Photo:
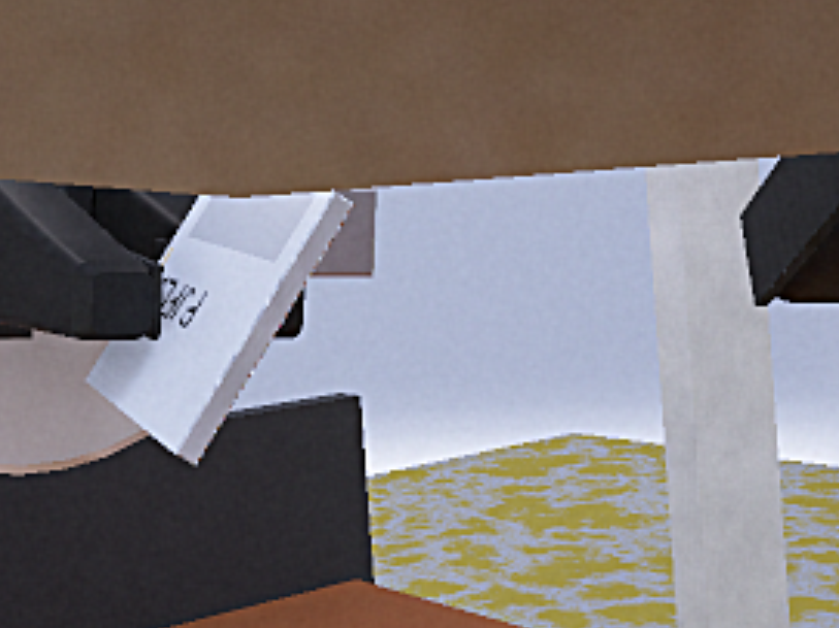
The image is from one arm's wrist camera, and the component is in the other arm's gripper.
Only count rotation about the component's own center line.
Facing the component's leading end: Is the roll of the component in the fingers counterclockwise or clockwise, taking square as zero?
Clockwise
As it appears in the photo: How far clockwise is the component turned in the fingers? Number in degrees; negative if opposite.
31
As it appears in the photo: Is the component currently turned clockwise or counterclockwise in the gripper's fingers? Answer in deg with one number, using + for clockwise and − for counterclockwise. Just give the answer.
31
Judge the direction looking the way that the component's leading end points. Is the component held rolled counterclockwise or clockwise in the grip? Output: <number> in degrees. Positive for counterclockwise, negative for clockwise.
31
